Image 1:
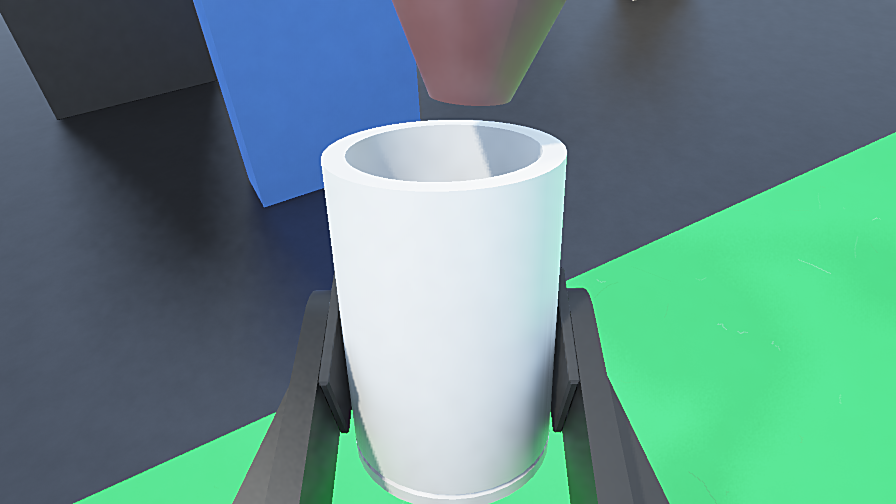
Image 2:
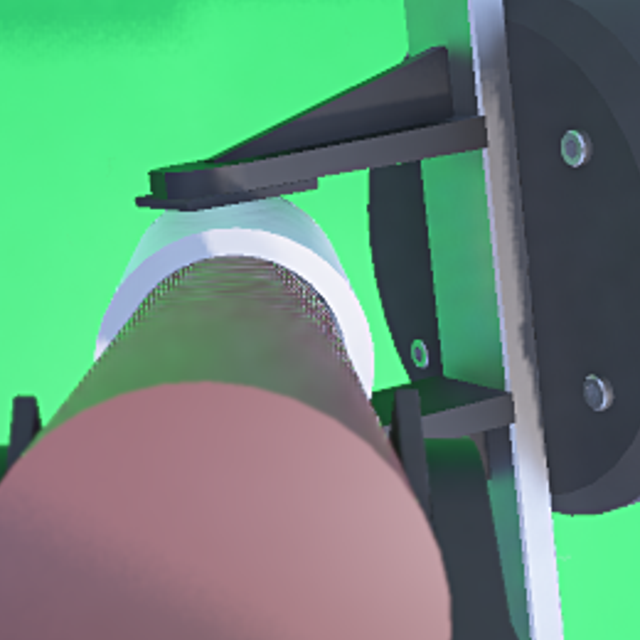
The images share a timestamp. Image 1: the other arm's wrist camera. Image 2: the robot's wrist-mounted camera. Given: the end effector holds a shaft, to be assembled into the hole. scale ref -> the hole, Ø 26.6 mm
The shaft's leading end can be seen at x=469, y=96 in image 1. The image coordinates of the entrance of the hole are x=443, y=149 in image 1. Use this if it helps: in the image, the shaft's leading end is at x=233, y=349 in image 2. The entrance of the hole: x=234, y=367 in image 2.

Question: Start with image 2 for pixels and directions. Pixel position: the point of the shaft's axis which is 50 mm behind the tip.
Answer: x=224, y=433

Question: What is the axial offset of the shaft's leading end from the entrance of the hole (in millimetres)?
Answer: 7.0 mm

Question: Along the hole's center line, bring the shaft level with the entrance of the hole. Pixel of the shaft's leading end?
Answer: x=233, y=336

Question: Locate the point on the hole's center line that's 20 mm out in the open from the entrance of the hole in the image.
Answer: x=234, y=409

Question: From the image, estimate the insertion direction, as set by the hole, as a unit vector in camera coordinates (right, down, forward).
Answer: [0.01, -0.19, 0.98]

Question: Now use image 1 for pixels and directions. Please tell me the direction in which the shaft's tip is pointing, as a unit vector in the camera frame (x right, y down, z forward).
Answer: [-0.05, 0.90, 0.44]

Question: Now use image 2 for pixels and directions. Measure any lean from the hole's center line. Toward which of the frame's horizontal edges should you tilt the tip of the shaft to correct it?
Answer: Toward the top edge

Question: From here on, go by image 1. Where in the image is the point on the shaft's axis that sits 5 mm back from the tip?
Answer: x=472, y=56

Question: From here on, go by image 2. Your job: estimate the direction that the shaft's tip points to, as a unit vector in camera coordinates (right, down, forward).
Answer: [0.03, -0.11, 0.99]

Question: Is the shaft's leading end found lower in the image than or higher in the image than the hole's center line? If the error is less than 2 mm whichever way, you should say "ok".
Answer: higher

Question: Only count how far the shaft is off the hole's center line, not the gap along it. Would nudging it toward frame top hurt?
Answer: Yes

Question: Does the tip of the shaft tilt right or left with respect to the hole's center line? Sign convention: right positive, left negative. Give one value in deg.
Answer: 1

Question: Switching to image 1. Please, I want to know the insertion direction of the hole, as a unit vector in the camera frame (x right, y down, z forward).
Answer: [0.03, 0.90, 0.44]

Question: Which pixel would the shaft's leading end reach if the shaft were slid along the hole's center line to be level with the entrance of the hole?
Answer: x=470, y=149

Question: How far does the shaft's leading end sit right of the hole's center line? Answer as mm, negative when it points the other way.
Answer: 3.6

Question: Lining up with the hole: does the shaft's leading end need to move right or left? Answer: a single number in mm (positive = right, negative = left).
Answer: -3.6

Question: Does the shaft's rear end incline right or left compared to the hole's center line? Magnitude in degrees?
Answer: right, 4 deg

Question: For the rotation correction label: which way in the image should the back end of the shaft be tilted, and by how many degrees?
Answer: Left, 4°
